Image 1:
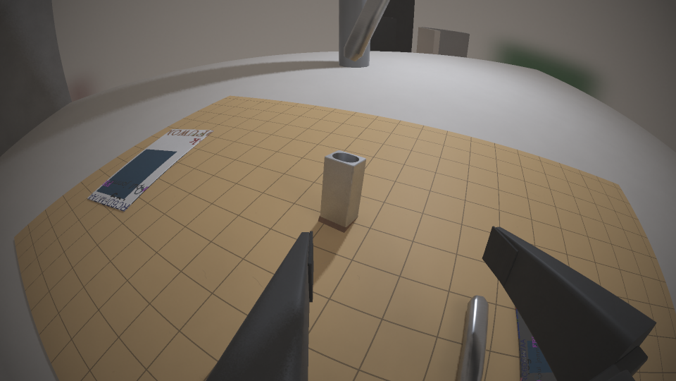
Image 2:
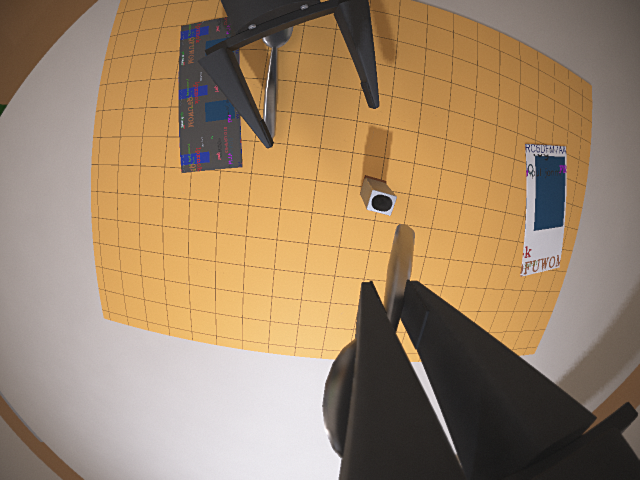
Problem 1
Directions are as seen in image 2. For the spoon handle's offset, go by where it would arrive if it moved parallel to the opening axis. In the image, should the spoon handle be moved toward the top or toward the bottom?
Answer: Bottom
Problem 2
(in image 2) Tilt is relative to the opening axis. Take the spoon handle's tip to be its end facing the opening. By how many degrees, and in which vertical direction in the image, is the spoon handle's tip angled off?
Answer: 4° up
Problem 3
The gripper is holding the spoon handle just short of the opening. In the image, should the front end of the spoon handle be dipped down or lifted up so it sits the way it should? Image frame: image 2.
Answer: down
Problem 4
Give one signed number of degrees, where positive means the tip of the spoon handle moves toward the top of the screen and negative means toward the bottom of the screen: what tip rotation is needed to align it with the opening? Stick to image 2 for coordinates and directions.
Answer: -4
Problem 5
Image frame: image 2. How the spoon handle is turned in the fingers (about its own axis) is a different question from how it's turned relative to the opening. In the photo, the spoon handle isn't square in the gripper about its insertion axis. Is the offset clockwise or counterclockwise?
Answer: Clockwise
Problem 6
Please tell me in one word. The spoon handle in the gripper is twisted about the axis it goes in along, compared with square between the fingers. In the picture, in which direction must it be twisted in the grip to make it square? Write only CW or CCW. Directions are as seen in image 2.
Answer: CCW
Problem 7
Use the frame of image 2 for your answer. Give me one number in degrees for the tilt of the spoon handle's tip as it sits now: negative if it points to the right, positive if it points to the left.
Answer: -18°
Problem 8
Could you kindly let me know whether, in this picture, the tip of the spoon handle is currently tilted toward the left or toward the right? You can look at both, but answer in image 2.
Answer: The tip is tilted toward the right.
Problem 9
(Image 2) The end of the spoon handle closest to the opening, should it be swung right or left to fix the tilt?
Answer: It should be swung left.
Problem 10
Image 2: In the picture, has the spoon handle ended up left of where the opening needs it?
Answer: No
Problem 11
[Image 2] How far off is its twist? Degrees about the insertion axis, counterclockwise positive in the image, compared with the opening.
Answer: -15
